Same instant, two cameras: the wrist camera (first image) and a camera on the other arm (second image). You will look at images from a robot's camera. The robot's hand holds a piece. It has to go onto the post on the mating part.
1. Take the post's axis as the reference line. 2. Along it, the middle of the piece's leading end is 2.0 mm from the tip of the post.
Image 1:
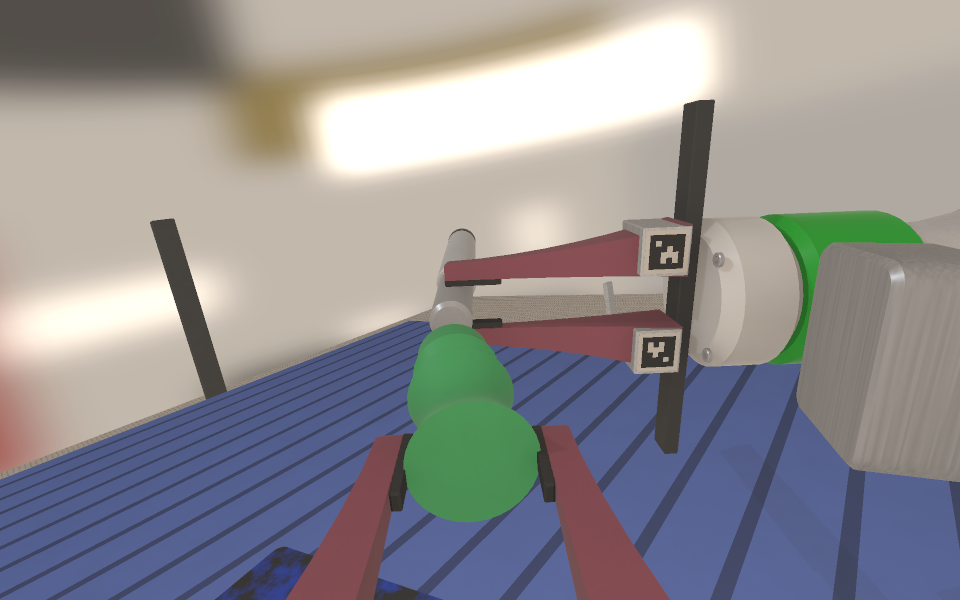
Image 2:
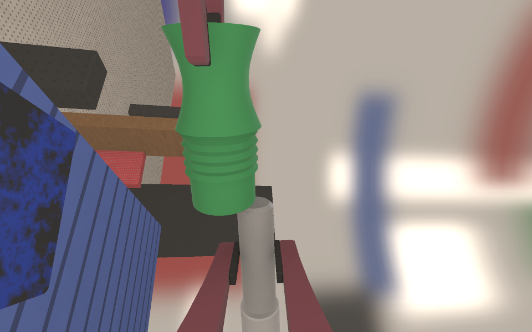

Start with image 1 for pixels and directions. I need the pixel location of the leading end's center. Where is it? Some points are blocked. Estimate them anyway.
(453, 357)
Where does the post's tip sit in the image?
(450, 322)
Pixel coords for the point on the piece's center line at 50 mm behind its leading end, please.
(469, 441)
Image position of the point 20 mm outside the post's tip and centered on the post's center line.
(447, 346)
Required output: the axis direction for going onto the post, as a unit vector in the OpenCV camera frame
[-0.01, -0.30, 0.96]
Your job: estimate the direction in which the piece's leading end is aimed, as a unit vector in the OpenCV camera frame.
[-0.13, -0.26, 0.96]
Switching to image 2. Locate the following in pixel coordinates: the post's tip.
(254, 202)
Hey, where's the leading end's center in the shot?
(224, 199)
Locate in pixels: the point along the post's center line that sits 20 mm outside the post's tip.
(252, 152)
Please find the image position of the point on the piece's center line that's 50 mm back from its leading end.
(214, 60)
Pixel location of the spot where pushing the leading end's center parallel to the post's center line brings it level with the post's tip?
(225, 203)
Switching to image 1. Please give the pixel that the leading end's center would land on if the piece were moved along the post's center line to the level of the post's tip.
(454, 355)
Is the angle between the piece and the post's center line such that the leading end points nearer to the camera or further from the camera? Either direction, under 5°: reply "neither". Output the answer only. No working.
neither
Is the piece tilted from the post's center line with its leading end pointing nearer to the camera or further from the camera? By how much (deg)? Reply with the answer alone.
further, 3°
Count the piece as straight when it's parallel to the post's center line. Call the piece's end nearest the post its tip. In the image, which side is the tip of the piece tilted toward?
Left
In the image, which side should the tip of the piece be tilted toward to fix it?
Right
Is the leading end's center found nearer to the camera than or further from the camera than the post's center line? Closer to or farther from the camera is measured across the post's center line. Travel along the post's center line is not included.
further
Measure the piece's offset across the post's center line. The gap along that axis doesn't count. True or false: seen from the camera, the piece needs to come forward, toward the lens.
True
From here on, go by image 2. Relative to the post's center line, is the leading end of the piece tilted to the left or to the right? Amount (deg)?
left, 1°
